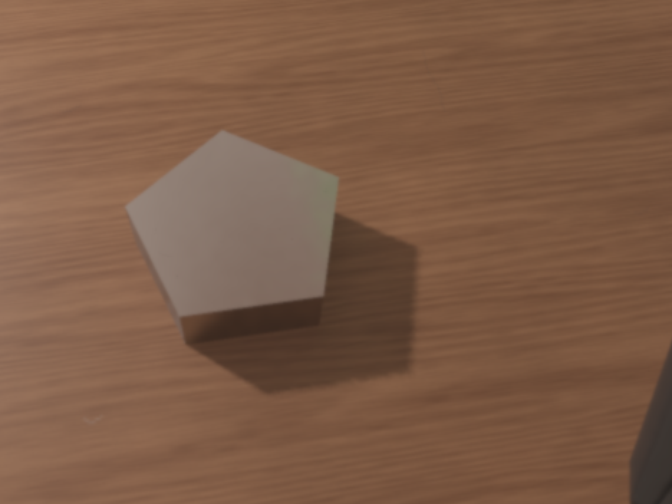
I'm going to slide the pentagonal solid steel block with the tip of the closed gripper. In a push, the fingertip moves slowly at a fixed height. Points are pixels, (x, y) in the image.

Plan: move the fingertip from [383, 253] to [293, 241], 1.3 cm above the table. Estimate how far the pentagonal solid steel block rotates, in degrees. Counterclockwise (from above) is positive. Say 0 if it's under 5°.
0
